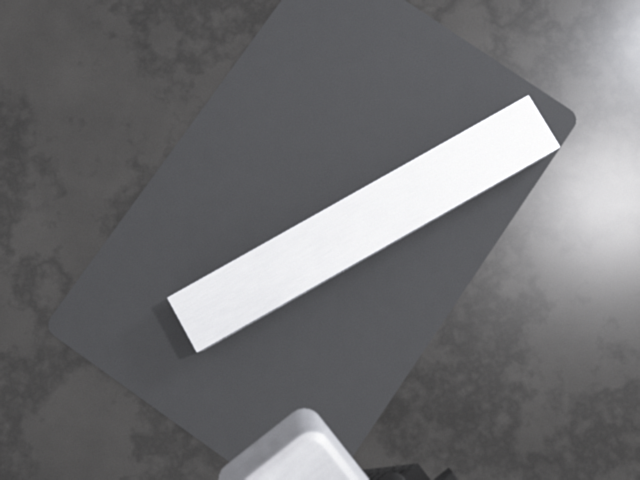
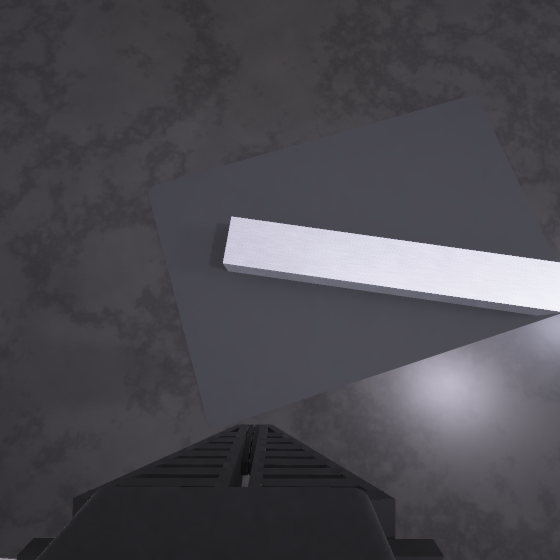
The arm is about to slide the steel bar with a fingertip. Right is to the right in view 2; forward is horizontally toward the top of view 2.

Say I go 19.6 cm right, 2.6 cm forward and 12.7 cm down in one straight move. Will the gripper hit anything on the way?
No.
